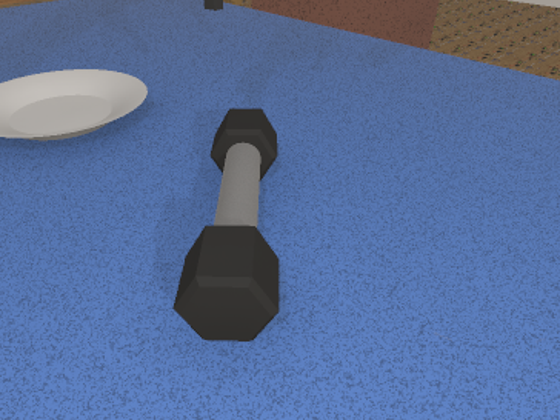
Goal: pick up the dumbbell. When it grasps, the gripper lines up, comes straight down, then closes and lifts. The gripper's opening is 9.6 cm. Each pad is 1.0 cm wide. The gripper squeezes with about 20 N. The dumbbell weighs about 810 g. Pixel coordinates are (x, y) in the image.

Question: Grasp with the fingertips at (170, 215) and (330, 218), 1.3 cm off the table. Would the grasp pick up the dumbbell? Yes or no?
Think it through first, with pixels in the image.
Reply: Way in: clear.
The fingers overlap it by 2.0 cm from their tips.
Width at the pads: 2.3 cm
Once gripped, the pads press on it head-on.
Weight: about 810 g
Center of mass: (238, 198), 0.7 cm horizontally from the middle of where it's gripped
The pads can hold that.
Answer: Yes
